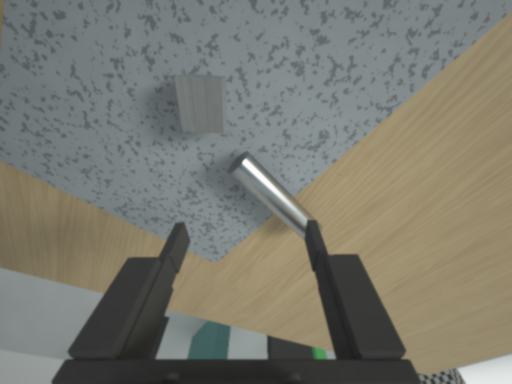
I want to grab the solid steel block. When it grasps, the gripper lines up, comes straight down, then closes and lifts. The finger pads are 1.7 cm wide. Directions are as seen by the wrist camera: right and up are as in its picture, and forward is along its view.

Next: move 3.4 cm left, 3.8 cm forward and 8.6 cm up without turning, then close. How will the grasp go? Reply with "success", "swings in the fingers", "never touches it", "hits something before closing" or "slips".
success

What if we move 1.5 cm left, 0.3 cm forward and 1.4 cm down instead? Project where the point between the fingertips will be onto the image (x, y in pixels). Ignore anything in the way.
[222, 251]

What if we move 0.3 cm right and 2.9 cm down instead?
[251, 277]
